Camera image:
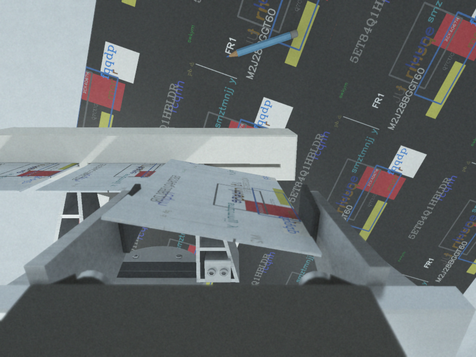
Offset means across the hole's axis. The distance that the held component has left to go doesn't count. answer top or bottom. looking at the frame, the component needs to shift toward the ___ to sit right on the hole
bottom
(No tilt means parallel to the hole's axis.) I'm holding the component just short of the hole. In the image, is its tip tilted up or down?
Down
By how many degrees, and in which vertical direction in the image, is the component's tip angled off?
3° down
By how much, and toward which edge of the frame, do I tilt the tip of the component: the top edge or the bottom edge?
3° toward the top edge
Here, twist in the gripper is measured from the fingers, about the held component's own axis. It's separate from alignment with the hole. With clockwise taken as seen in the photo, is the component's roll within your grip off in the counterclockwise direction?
No
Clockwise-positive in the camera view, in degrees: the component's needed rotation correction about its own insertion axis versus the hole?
-11°
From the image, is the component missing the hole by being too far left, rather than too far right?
Yes
